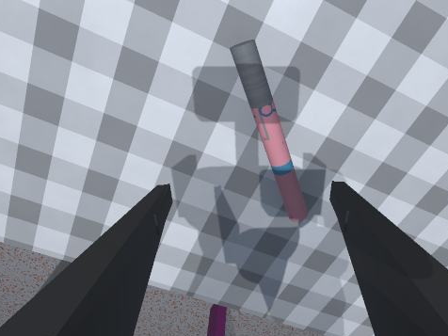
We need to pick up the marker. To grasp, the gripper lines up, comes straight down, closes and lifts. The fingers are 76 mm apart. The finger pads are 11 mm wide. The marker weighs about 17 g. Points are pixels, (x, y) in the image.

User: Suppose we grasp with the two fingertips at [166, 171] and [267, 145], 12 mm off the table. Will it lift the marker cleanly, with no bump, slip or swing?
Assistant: No
